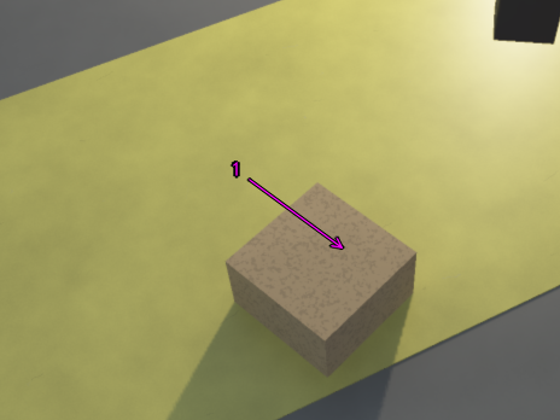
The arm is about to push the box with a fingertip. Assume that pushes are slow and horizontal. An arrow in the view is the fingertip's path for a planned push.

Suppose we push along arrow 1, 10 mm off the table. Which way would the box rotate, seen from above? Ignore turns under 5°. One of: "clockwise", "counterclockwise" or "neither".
clockwise

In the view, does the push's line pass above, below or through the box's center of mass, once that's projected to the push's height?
Above it

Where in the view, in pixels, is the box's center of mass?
(322, 277)

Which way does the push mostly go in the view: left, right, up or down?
right
